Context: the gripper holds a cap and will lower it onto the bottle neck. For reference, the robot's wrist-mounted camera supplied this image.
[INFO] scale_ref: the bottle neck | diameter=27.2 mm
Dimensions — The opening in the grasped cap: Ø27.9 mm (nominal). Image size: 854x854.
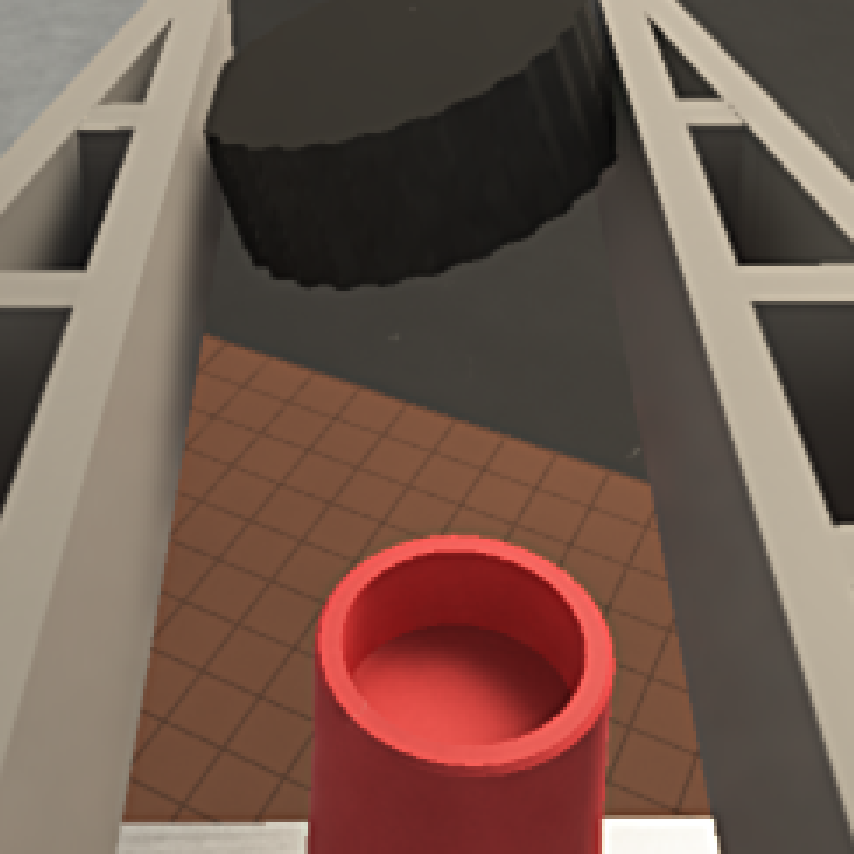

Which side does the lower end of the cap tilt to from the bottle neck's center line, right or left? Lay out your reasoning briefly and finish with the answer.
Lower end at (431, 172)
10 mm back along its center line: (394, 62)
If it were straight, that would be at (435, 59)
The difference has a component of 41.2 px left
At about 12.58 px/mm, that's 41.2 / 12.58 = 3.3 mm
Its upper end leans asin(3.3 / 10) = 19° that way, so its lower end points right
Final answer: right
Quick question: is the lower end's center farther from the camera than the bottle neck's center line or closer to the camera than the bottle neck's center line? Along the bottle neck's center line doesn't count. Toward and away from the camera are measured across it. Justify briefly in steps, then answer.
Lower end at (431, 172), bottle neck at (463, 640)
Gap along the axis ≈ 48.1 mm
Pushed straight on, it lands at (415, 648)
Its miss has a component of 10.3 px closer to the camera
Scale that way ≈ 8.78 px/mm
Offset = 10.3 / 8.78 = 1.2 mm
Final answer: closer
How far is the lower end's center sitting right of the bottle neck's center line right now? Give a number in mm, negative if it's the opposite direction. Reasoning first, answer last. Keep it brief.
Lower end at (431, 172), bottle neck at (463, 640)
Gap along the axis ≈ 48.1 mm
Pushed straight on, it lands at (415, 648)
Its miss has a component of 47.9 px left
Scale that way ≈ 11.06 px/mm
Offset = 47.9 / 11.06 = 4.3 mm
Final answer: -4.3
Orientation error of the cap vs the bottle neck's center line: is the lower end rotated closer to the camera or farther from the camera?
closer
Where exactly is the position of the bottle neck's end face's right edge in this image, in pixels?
(607, 650)
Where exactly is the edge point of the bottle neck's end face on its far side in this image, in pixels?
(466, 536)
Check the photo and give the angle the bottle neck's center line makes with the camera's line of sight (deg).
45°
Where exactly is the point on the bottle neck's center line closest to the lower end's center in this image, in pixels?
(485, 167)
